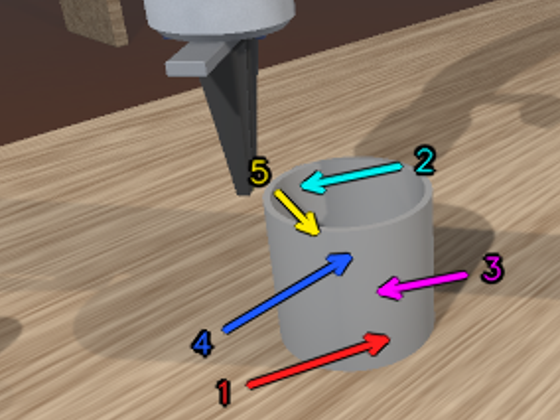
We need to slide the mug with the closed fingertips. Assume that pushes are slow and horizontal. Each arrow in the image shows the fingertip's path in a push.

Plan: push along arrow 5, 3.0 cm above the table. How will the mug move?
It slides along with almost no turn.
